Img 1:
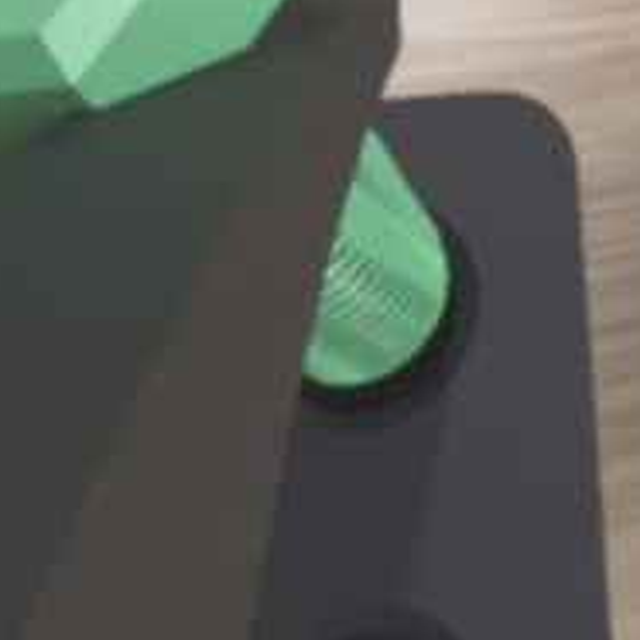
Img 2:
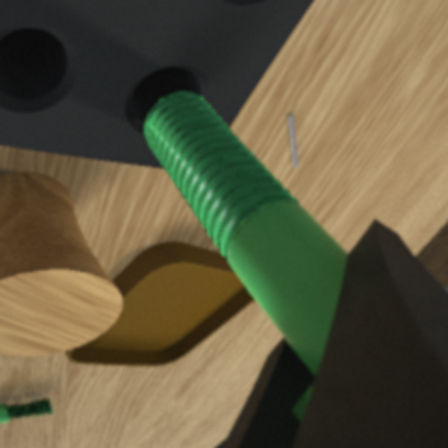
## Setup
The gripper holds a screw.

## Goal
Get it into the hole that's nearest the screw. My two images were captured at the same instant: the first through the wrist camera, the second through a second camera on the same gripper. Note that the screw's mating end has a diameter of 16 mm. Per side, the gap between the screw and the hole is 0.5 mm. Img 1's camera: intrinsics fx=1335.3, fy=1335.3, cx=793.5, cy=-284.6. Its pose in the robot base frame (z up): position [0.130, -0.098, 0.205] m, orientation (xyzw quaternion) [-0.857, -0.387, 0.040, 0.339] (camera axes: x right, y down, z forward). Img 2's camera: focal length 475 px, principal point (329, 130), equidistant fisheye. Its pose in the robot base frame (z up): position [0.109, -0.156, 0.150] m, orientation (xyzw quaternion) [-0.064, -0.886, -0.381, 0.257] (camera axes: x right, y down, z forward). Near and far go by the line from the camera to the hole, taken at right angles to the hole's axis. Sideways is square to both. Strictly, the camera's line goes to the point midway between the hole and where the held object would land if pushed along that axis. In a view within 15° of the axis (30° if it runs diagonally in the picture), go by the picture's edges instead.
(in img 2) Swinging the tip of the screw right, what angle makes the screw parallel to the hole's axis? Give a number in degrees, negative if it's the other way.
+8
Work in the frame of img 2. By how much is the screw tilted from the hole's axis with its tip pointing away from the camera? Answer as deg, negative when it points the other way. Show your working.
If it were straight, the screw would be seen about 44° from end-on
It's seen about 38° from end-on
Its tail end leans 44 - 38 = 6° closer to the camera, so its tip points farther from the camera
Final answer: +6
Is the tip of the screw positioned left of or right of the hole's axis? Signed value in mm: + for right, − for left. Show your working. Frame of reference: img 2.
Tip at (176, 122), hole at (168, 102)
Gap along the axis ≈ 7.3 mm
Pushed straight in, it lands at (167, 102)
Its miss has a component of 1.0 px left
Scale that way ≈ 4.32 px/mm
Offset = 1.0 / 4.32 = 0.2 mm
Final answer: -0.2
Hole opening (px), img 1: (364, 309)
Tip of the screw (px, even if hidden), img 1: (359, 291)
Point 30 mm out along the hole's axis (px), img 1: (343, 202)
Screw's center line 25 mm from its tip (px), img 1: (279, 200)
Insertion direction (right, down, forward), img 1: [-0.19, 0.61, 0.77]
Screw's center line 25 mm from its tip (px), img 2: (229, 190)
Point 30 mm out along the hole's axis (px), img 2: (214, 199)
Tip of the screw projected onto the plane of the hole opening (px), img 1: (363, 313)
